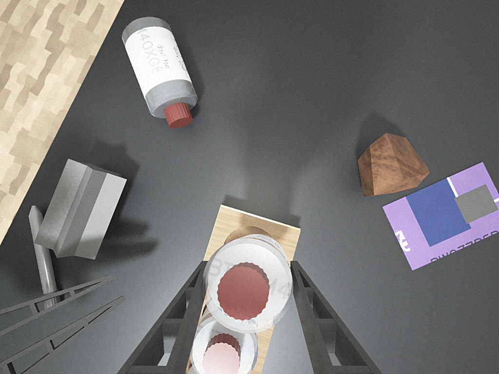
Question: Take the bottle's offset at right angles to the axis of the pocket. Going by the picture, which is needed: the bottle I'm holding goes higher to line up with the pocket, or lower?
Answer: higher
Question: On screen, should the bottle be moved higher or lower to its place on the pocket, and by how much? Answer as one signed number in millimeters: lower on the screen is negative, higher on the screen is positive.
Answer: +3 mm
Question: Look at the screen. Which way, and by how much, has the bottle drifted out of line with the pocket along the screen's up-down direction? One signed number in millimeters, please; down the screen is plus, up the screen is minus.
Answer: +3 mm
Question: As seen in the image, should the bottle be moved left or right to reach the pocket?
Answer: Left
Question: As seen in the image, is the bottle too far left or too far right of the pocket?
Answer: Too far right
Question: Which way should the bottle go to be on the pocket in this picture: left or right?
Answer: left
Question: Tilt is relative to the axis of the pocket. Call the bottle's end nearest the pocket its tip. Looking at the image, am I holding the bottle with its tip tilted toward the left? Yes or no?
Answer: No
